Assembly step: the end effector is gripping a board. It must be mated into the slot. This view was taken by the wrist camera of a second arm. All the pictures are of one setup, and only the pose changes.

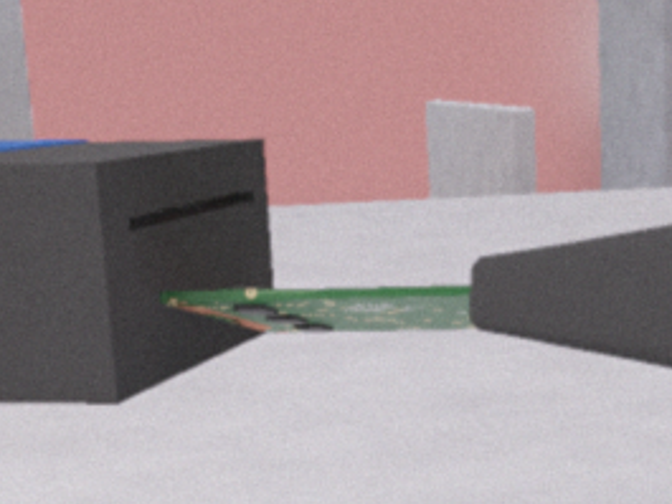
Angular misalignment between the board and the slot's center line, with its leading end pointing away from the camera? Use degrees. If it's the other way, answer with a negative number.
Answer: -1
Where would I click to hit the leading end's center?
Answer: (220, 314)
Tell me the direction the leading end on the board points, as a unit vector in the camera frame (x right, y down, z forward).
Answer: [-0.99, 0.01, 0.16]

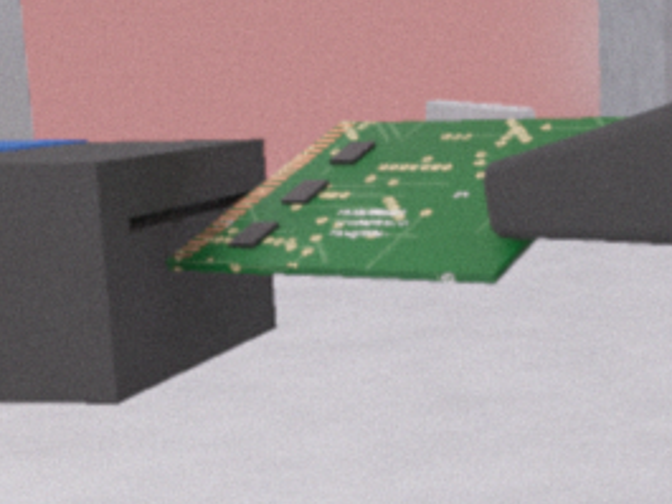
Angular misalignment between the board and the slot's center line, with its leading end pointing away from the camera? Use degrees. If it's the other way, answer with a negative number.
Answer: 20
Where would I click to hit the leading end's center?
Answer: (258, 191)
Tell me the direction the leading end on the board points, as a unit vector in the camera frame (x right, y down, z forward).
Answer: [-0.86, -0.08, 0.51]

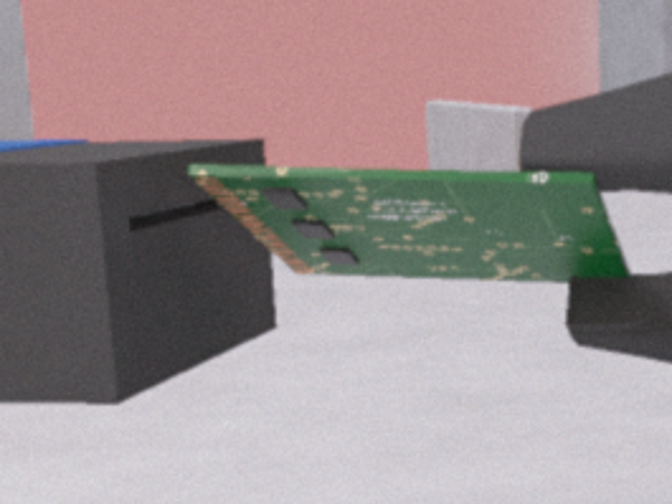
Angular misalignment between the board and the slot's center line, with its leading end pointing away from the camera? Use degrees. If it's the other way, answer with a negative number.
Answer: 0
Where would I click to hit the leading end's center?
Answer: (247, 224)
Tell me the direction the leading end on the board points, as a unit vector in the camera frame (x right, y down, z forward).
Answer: [-0.98, -0.05, 0.17]

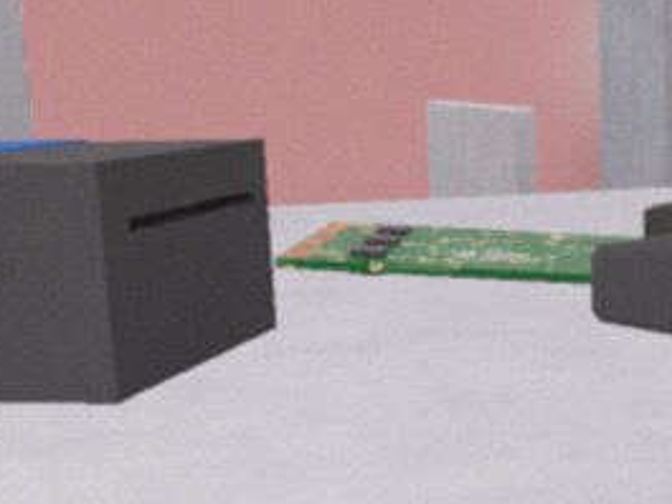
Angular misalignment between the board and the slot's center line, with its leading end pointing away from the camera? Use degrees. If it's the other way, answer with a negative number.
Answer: -9
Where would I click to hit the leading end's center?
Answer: (306, 242)
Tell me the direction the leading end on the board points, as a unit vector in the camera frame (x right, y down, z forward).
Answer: [-1.00, -0.05, 0.01]

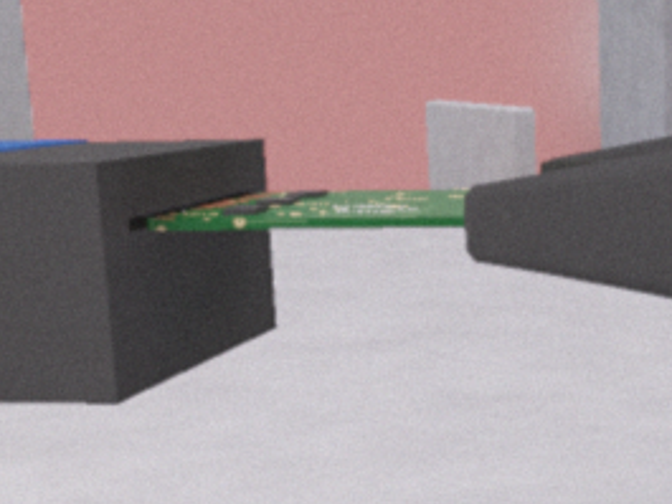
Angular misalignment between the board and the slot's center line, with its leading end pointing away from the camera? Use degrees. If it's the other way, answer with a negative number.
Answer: 0
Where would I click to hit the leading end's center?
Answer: (212, 209)
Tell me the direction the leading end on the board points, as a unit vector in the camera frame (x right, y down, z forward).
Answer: [-0.98, -0.01, 0.18]

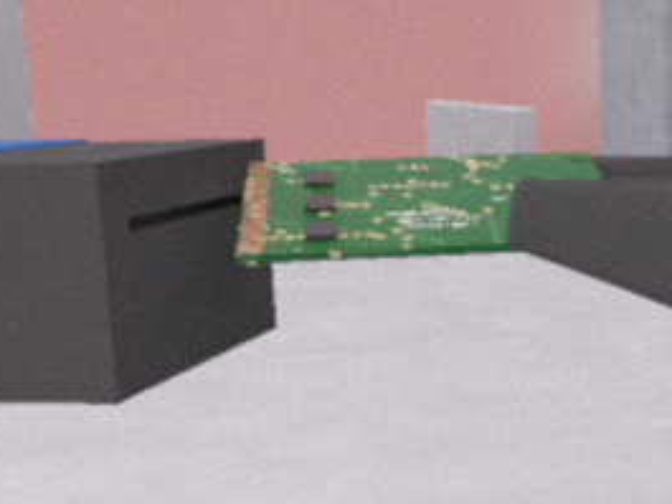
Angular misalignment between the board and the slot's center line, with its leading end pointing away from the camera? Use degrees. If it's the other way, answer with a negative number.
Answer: -19
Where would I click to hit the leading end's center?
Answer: (242, 209)
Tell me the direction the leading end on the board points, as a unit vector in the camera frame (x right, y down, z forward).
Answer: [-0.99, 0.06, -0.14]

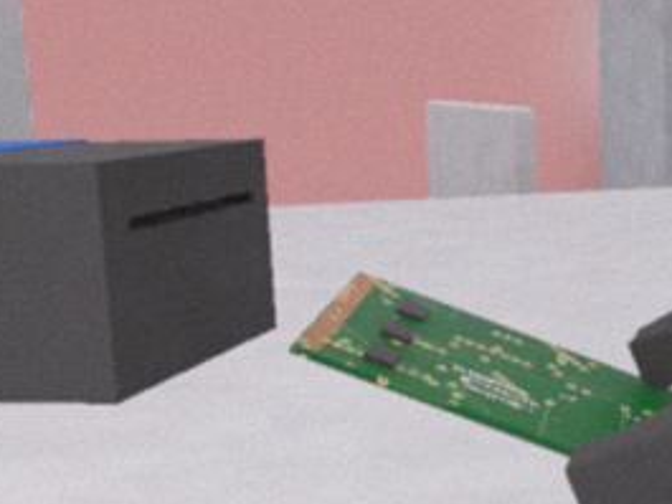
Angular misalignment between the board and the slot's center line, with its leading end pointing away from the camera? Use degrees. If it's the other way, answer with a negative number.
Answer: -10
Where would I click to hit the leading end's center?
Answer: (326, 308)
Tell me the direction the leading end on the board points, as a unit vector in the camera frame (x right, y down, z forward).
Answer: [-0.94, -0.35, -0.03]

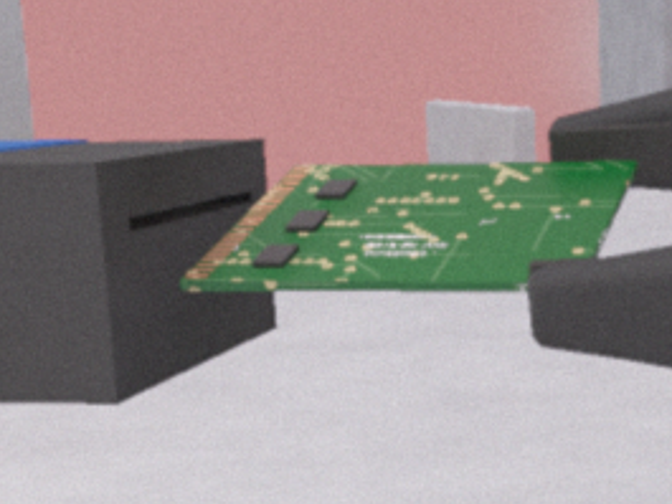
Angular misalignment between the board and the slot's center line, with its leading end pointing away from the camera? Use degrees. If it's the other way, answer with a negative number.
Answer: 3
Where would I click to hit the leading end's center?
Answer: (242, 222)
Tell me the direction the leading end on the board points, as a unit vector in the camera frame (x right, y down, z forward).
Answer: [-0.97, -0.02, 0.22]
